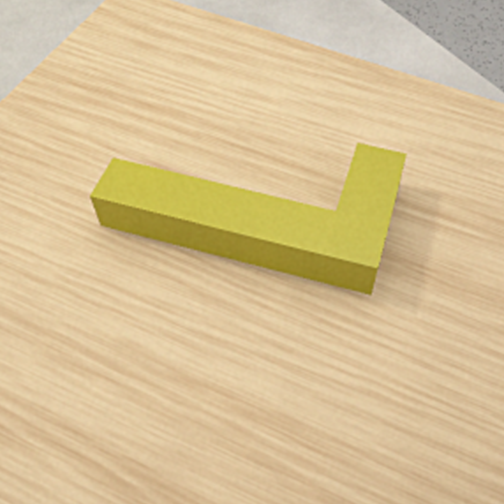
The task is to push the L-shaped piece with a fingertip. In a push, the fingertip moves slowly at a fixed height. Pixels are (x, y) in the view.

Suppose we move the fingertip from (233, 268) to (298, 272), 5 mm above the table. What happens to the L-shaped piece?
It slides along with almost no turn.
